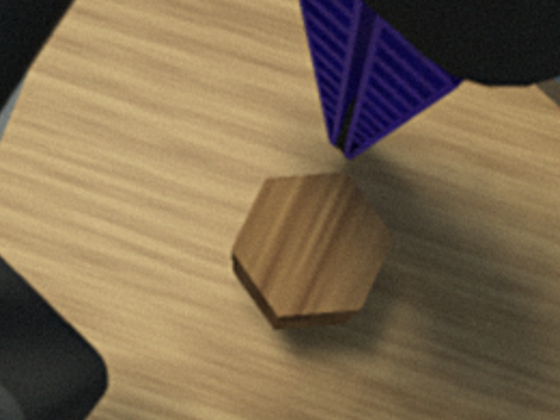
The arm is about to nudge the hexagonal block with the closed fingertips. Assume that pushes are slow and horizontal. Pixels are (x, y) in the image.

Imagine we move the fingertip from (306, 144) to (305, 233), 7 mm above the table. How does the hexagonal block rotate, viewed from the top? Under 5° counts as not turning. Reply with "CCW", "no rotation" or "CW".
no rotation
